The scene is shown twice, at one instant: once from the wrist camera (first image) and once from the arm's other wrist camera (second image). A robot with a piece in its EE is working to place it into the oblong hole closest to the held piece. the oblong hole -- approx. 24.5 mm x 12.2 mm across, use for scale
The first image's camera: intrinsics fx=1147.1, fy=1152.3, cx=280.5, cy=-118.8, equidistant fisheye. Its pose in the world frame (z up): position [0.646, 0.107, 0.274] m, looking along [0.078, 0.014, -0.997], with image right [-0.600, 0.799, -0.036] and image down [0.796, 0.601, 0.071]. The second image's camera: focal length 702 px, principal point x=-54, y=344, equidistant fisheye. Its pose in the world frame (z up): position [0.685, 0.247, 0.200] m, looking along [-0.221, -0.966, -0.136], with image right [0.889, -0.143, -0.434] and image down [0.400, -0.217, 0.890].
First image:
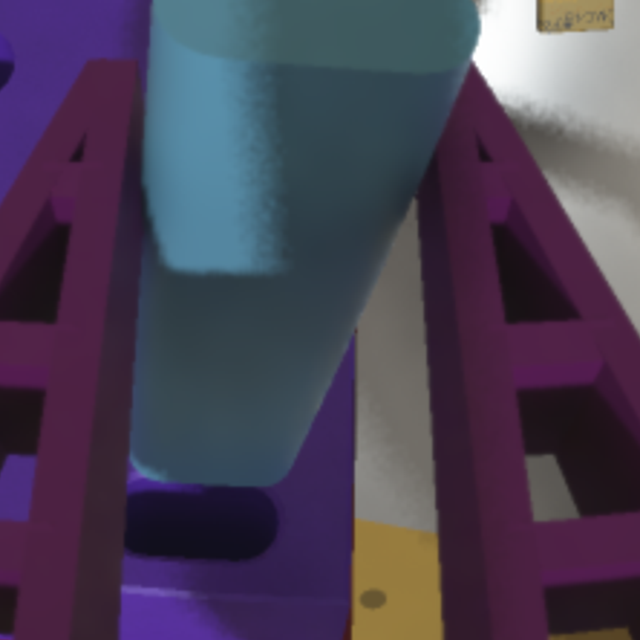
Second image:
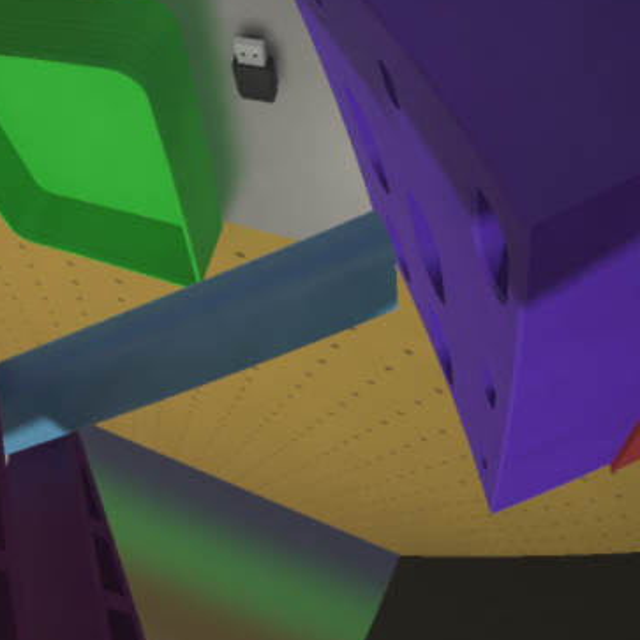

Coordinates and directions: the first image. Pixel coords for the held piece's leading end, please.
x=210, y=451
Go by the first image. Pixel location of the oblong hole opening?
x=192, y=517
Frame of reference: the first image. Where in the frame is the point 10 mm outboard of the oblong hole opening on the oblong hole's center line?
x=187, y=494
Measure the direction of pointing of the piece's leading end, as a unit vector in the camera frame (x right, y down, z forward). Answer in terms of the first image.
[-0.13, 0.72, 0.69]
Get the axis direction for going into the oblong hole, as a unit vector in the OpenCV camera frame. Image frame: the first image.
[0.00, 0.76, 0.65]
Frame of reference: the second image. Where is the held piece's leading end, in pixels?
x=385, y=262
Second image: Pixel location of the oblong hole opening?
x=489, y=247
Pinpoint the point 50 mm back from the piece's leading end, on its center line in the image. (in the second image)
x=110, y=370
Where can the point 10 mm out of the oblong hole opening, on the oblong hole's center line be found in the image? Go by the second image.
x=438, y=270
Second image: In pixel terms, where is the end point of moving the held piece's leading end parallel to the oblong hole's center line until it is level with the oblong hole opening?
x=479, y=219
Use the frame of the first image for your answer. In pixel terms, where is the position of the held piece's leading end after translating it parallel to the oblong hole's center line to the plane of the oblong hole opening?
x=217, y=496
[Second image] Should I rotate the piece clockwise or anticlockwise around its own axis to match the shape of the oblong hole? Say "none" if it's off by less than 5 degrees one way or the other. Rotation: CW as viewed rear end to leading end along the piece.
none
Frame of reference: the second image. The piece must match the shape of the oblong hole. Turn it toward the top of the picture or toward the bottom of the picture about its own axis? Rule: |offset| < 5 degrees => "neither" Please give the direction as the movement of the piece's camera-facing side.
neither
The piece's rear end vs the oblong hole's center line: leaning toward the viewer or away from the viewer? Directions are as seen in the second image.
toward
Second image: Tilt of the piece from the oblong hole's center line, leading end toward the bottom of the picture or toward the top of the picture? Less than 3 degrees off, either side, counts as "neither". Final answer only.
neither
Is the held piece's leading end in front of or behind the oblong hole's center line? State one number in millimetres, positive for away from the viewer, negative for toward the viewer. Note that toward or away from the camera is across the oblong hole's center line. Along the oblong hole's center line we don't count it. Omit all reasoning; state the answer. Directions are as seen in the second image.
-1.1
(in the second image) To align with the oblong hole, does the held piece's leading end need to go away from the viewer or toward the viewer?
away
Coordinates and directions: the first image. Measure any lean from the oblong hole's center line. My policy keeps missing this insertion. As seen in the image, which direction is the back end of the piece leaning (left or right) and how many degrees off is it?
Right, 6.5 degrees
